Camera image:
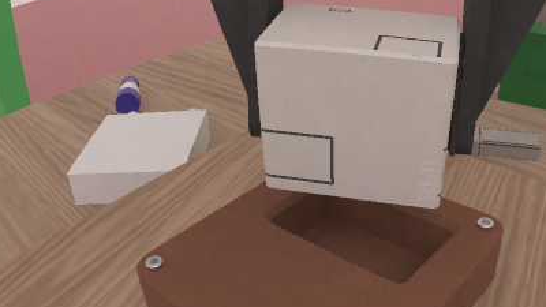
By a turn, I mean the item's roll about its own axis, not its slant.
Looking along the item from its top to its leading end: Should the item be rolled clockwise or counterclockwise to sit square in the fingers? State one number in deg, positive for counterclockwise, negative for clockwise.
3
